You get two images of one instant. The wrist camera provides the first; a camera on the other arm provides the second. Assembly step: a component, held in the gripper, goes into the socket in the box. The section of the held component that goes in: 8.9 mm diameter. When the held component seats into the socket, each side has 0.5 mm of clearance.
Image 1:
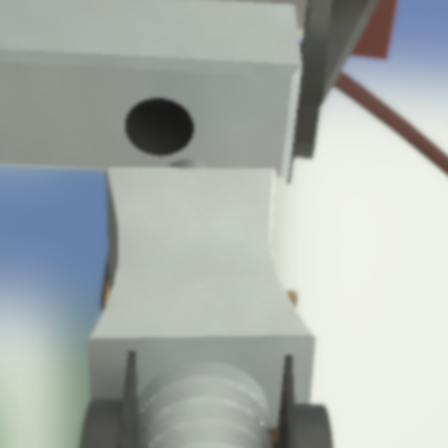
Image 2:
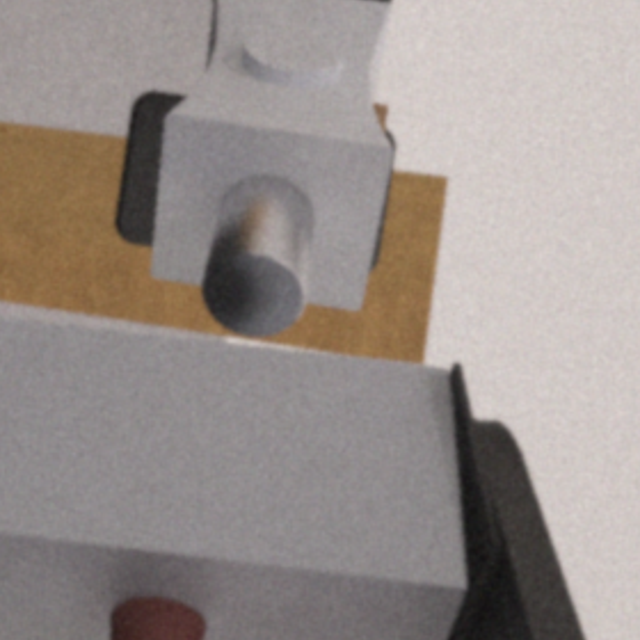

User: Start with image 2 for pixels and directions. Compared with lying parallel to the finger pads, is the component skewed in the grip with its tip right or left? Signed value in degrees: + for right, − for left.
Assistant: -4
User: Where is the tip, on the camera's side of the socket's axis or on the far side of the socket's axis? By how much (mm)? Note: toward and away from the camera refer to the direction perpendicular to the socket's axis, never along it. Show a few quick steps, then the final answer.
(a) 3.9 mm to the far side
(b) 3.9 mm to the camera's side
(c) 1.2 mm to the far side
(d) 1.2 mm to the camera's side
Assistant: Image 2: tip at (252, 296), socket at (188, 400)
Image 1: tip at (187, 187), socket at (159, 127)
Let g be the gap along the axis, d the offset away from image 2's camera, and s the offset to the right in image 2
s ≈ 4.2 mm
In image 2 it looks 9.2 mm out along the axis: 0.78 g - 0.62 d + 0.02 s = 9.2
In image 1 it looks 7.7 mm out along the axis: 0.55 g - 0.83 d - 0.06 s = 7.7
Solving: g = 8.6 mm, d = -3.9 mm
=> b
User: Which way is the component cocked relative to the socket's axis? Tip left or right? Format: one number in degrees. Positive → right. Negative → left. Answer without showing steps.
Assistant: -3
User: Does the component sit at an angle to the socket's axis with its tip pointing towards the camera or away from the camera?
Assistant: towards
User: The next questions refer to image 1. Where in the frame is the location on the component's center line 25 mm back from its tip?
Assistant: (193, 283)
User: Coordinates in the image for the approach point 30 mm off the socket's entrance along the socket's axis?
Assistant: (147, 268)
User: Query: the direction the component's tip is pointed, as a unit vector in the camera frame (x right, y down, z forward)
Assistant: [-0.09, -0.48, 0.87]
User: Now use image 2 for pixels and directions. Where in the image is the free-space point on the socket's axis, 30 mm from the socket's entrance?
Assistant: (221, 164)
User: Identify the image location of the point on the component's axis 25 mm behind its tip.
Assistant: (277, 155)
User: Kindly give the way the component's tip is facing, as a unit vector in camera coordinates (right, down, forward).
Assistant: [-0.13, 0.49, -0.86]
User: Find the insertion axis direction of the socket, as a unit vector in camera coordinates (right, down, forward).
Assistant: [-0.10, 0.65, -0.76]
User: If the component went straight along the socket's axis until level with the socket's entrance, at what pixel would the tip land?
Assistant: (245, 374)
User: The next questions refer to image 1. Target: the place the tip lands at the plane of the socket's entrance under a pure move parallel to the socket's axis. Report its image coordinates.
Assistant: (189, 152)
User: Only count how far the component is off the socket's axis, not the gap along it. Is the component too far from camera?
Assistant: Yes
